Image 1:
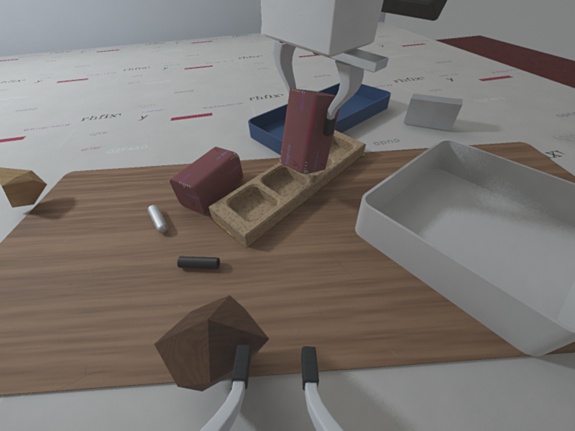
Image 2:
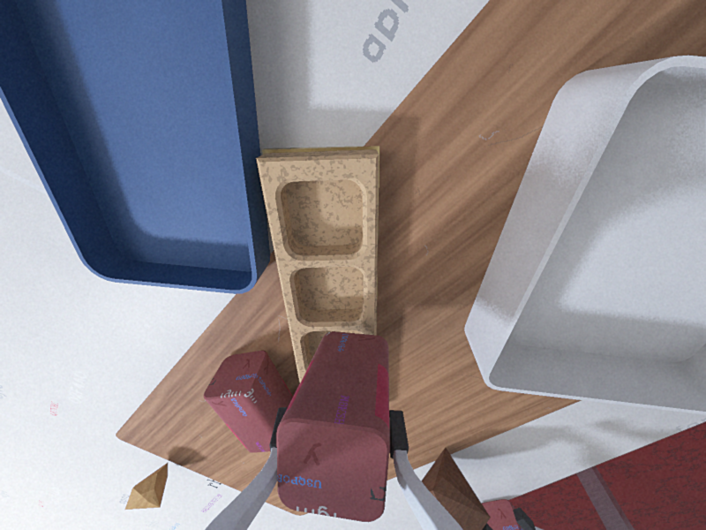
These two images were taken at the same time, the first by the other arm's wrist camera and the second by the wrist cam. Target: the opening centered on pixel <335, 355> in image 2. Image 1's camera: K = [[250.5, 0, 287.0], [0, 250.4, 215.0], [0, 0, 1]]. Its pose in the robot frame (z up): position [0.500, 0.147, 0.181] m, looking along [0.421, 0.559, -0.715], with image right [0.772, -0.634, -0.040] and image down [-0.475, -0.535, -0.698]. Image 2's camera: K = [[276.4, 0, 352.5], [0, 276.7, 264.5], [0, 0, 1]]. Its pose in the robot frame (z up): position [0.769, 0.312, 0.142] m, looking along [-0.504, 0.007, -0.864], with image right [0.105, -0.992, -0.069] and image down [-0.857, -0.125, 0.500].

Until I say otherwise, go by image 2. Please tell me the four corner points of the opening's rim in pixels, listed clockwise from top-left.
(301, 333), (364, 332), (365, 374), (308, 375)

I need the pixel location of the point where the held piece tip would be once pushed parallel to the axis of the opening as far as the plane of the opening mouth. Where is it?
(353, 340)

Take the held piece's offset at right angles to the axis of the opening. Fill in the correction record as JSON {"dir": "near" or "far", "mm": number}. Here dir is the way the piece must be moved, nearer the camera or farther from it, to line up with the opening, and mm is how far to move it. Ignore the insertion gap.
{"dir": "far", "mm": 13.4}

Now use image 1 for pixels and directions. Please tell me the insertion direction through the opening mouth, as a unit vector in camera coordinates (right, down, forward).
[-0.01, 0.66, 0.75]

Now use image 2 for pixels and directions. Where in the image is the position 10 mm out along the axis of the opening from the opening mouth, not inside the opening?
(334, 367)

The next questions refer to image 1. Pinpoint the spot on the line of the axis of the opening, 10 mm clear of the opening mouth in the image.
(285, 172)

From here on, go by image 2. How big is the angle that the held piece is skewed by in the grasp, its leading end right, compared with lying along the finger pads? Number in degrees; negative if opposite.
8

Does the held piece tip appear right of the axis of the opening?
Yes

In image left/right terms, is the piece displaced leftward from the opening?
No

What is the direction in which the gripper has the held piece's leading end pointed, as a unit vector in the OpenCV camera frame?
[0.12, -0.20, 0.97]

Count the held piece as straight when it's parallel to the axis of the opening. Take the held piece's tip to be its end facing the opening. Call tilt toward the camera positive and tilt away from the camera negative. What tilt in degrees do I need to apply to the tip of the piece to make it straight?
+18°

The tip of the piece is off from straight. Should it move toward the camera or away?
toward

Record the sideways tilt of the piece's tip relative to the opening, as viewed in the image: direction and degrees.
Right, 8°

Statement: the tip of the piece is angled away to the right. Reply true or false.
true

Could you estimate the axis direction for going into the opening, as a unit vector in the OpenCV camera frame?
[0.00, -0.50, 0.87]

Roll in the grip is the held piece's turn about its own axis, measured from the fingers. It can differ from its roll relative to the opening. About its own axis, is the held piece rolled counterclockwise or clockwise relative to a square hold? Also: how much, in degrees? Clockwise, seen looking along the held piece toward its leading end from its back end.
0 degrees

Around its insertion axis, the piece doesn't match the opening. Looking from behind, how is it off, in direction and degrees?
Clockwise by 3°

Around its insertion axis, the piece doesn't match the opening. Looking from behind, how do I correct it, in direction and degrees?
Counter-clockwise by 3°

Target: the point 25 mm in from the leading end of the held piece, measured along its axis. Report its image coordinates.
(348, 391)

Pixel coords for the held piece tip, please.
(354, 363)

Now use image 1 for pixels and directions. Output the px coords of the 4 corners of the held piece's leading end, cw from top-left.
(277, 162), (301, 158), (327, 169), (304, 174)

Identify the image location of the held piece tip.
(302, 165)

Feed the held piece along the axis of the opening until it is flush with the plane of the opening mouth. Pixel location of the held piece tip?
(301, 179)

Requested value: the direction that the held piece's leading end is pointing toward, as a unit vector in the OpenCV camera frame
[-0.15, 0.86, 0.50]

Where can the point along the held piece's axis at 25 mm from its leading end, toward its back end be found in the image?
(307, 141)

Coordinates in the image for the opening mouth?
(285, 179)

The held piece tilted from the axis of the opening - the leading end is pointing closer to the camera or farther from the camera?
Closer

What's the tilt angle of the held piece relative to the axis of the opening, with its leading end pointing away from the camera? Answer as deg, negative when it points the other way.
-19

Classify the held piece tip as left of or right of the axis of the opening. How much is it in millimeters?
17.7 mm right

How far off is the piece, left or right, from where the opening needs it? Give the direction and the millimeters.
17.7 mm right
